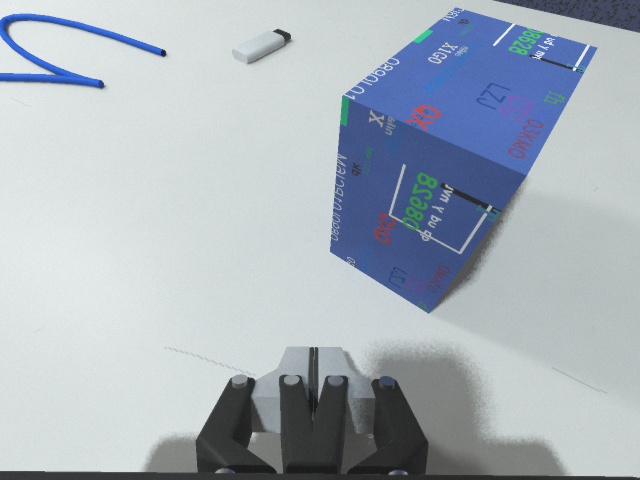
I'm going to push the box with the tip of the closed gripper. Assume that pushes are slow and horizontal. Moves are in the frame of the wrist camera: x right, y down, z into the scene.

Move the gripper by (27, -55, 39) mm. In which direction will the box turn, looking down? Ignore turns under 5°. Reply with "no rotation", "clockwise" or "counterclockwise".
clockwise

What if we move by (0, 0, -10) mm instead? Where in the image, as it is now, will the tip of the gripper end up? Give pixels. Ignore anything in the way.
(313, 372)
